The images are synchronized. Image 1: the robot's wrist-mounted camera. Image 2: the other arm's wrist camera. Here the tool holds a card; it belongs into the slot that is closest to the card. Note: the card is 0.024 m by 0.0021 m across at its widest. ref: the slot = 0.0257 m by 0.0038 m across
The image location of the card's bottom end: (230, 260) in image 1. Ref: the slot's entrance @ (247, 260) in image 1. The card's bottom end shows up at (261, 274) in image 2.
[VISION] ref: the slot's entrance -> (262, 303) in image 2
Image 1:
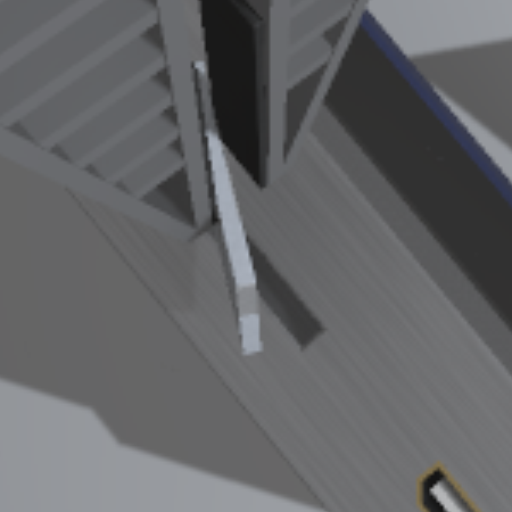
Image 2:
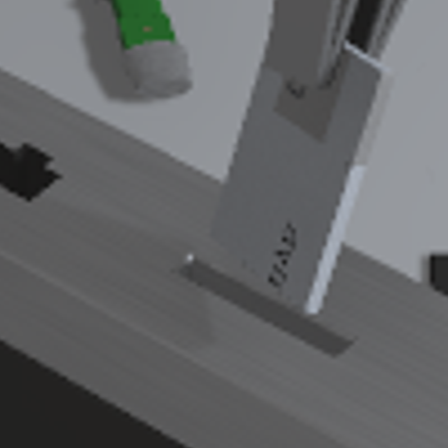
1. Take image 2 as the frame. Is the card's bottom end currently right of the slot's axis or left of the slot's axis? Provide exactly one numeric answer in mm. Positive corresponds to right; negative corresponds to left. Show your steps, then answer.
Leading end at (261, 274), slot at (262, 303)
Gap along the axis ≈ 5.0 mm
Pushed straight in, it lands at (260, 302)
Its miss has a component of 2.2 px left
Scale that way ≈ 7.65 px/mm
Offset = 2.2 / 7.65 = 0.3 mm
Answer: -0.3
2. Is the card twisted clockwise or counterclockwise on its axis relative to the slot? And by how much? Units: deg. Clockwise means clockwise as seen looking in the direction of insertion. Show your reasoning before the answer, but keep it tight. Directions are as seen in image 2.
Across its leading end, its midline runs from (254, 274) to (267, 274)
Matched to the slot, that would run from (257, 275) to (265, 273)
So it's rolled about 25° clockwise
Answer: Clockwise, 25°
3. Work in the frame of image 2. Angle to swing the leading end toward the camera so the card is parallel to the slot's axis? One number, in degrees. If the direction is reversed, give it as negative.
-24
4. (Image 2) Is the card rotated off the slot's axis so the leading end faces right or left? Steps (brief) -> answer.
Leading end at (261, 274)
20 mm back along its center line: (307, 129)
If it were straight, that would be at (266, 153)
The difference has a component of 39.5 px right
At about 8.06 px/mm, that's 39.5 / 8.06 = 4.9 mm
Its back end leans asin(4.9 / 20) = 14° that way, so its leading end points left
Answer: Left
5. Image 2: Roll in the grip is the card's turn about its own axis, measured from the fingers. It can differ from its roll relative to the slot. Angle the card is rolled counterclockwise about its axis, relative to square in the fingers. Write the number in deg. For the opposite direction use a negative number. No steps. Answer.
-25
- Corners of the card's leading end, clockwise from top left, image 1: (200, 172), (216, 168), (260, 351), (244, 355)
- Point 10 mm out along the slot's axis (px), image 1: (216, 265)
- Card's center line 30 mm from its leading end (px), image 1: (219, 179)
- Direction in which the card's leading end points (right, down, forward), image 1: [-0.07, 0.16, 0.98]
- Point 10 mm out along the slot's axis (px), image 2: (264, 246)
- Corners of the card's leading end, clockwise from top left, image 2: (208, 236), (221, 237), (317, 314), (304, 313)
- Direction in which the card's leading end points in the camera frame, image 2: [-0.28, 0.88, 0.38]
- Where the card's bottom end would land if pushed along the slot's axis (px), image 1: (245, 258)
